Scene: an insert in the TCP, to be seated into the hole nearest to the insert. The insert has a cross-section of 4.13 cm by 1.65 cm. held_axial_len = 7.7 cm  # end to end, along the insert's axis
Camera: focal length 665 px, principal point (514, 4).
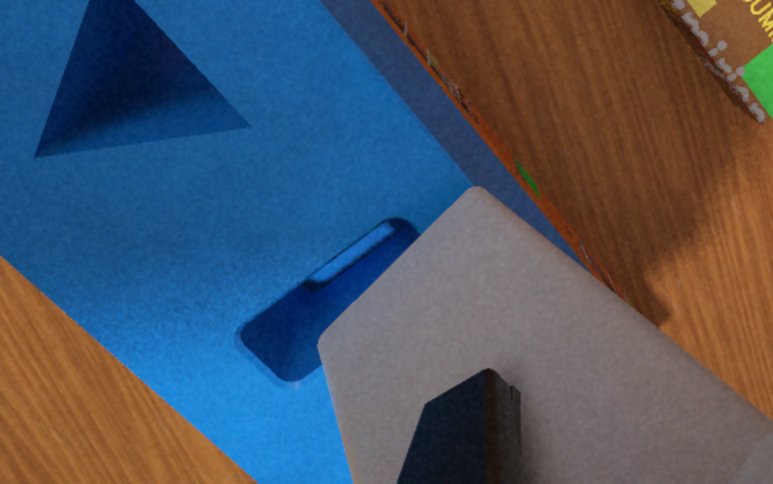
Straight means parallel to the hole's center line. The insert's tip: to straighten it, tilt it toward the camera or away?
Toward, by 11°.
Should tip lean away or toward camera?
toward
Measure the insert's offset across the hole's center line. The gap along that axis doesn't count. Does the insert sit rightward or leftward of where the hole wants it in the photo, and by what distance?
Rightward, 16 mm
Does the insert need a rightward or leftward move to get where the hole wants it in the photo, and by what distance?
Leftward, 16 mm
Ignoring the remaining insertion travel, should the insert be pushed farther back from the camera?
Yes.
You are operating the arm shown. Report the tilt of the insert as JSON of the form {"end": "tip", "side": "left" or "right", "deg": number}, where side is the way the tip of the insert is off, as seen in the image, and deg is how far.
{"end": "tip", "side": "left", "deg": 15}
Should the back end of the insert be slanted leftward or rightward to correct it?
It should be slanted leftward.
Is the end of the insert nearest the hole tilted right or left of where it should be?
left
